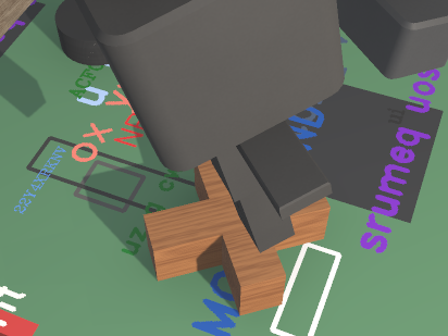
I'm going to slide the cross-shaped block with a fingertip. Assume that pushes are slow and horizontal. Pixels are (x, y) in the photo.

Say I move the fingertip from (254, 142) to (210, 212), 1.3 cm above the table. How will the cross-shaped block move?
It slides, and turns counterclockwise by about 40° (seen from above).
